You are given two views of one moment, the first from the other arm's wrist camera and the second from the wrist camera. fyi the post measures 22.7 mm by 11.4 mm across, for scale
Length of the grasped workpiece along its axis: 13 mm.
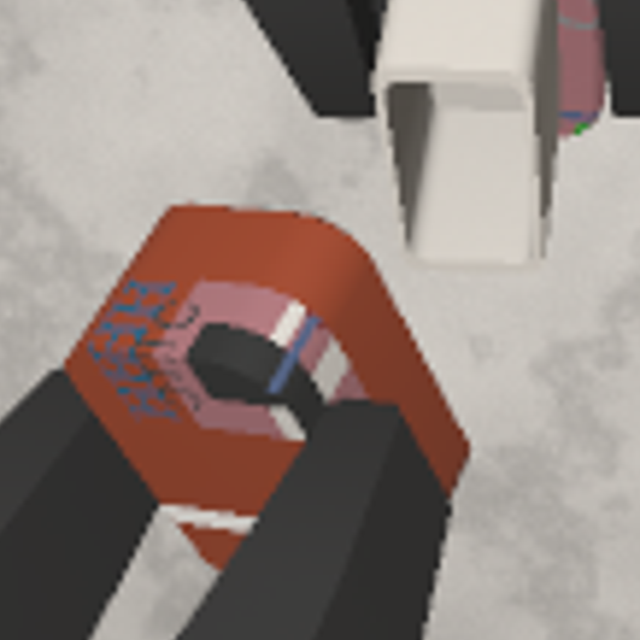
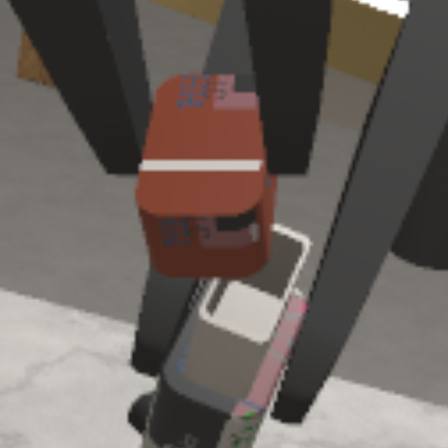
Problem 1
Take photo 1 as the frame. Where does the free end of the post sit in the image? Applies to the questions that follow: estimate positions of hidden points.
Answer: [462, 176]
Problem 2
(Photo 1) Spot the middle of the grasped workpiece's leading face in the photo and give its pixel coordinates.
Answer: [323, 341]
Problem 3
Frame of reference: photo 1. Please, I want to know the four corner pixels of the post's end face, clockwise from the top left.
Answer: [369, 66], [531, 72], [545, 275], [402, 270]
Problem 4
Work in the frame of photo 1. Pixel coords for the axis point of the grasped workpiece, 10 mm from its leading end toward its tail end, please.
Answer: [259, 452]
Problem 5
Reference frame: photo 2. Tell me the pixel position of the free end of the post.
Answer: [256, 276]
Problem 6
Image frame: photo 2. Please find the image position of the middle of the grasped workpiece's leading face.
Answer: [217, 205]
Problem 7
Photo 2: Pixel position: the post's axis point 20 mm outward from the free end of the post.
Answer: [283, 196]
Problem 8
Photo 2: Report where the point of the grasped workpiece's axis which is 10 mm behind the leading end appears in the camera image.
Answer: [209, 156]
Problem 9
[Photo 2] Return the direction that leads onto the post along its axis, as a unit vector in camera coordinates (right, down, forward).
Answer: [-0.27, 0.57, 0.77]
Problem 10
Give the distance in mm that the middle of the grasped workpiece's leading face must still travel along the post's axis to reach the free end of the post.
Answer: 14.6 mm
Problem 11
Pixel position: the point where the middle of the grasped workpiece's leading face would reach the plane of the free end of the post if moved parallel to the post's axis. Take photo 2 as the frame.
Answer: [202, 264]
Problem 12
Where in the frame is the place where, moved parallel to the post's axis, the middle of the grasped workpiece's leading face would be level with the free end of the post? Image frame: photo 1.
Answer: [353, 189]
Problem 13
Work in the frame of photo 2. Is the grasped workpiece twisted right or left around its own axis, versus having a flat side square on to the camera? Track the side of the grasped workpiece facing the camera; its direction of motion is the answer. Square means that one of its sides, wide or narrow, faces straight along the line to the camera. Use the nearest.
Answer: left
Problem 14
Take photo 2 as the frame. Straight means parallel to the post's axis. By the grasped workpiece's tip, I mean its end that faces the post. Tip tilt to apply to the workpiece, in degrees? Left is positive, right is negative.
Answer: +16.5°
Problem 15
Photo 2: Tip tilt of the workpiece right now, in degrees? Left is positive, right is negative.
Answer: -16.5°
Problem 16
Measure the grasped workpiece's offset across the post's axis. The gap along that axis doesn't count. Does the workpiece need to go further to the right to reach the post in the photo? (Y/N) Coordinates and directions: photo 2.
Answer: Y
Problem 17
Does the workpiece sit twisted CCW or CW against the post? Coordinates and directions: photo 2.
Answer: It sits twisted 15.0° CCW.
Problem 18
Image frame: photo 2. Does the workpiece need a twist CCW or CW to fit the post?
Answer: It needs a 15.0° twist CW.
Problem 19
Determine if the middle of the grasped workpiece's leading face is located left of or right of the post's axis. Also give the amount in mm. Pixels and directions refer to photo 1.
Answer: left, 7.9 mm
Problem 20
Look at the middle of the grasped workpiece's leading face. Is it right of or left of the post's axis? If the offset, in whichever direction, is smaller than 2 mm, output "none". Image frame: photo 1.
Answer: left
